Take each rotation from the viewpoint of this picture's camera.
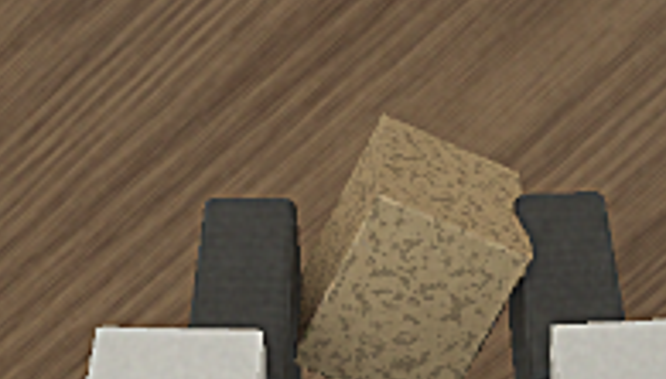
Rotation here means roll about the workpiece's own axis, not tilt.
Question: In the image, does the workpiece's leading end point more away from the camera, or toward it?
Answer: away
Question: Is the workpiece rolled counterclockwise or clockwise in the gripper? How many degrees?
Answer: 26 deg clockwise
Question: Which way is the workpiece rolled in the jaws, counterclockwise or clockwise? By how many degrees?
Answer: 26 deg clockwise
